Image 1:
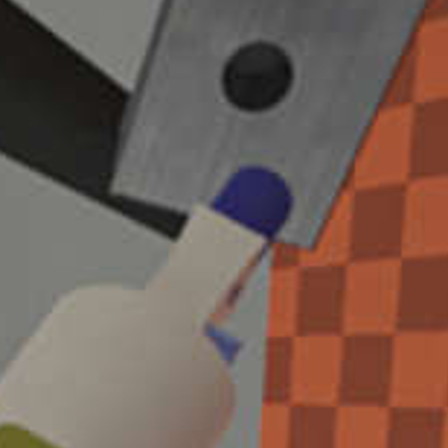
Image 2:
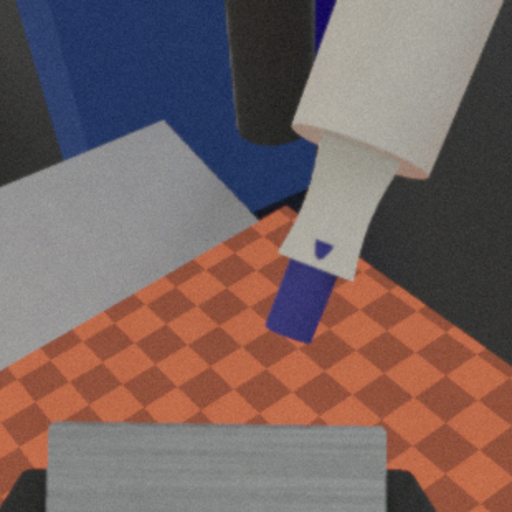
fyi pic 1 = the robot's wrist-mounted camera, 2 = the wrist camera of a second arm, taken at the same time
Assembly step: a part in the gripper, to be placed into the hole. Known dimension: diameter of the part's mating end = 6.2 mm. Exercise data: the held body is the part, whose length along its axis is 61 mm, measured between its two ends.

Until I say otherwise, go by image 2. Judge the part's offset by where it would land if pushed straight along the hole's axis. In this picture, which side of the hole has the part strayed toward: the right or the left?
It has strayed toward the right.
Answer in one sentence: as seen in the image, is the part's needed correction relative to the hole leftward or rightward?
Its needed correction is leftward.
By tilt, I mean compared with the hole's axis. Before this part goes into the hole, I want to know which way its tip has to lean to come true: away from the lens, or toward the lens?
Toward the lens
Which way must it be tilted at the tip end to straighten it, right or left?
right
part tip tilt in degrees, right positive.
-21
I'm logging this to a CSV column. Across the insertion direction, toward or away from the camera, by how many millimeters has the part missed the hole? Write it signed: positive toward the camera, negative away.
-2.4
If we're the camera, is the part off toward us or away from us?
away from us
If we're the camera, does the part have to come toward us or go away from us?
toward us
